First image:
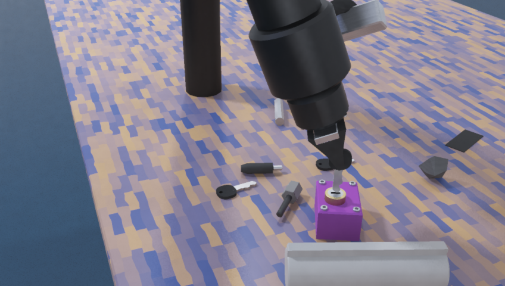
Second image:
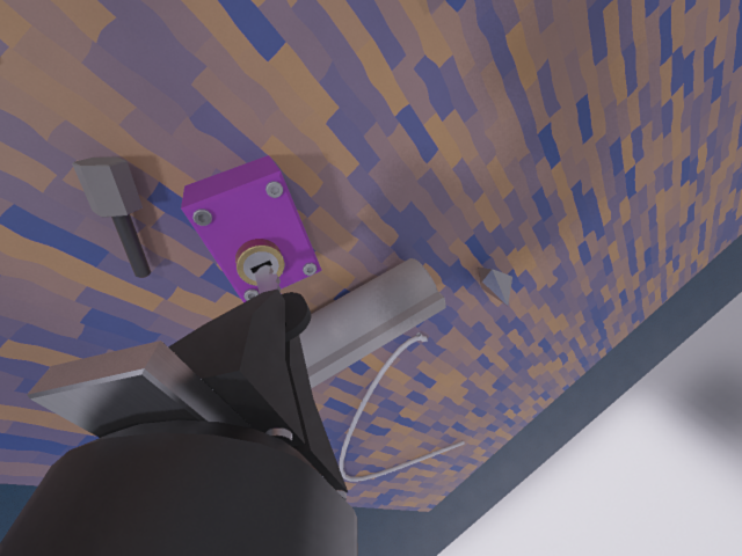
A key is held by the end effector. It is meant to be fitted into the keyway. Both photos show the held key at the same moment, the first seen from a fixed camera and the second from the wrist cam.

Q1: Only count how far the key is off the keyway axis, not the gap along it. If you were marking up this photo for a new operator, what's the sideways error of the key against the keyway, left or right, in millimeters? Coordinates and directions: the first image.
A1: Right, 1 mm
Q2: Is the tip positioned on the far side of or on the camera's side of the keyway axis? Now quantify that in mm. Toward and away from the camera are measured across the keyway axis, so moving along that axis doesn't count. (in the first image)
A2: 0 mm
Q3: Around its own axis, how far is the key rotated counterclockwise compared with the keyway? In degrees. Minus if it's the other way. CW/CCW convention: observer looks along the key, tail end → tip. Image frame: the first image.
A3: 2
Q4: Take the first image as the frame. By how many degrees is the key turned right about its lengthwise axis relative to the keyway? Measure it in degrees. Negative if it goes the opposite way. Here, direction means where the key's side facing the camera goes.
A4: 2
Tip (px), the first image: (336, 191)
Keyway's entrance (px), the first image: (335, 192)
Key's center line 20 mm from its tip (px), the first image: (338, 173)
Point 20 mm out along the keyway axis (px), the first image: (337, 175)
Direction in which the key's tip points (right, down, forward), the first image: [-0.01, 0.87, 0.50]
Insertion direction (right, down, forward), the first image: [-0.01, 0.87, 0.50]
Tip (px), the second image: (264, 268)
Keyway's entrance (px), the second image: (261, 266)
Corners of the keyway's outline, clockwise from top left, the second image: (249, 268), (269, 259), (272, 265), (252, 273)
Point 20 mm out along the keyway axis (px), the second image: (268, 291)
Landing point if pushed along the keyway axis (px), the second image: (263, 266)
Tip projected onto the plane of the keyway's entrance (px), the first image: (336, 193)
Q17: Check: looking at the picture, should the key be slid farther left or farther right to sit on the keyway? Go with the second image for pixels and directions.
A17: Farther left
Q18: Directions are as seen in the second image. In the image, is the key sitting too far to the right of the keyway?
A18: Yes
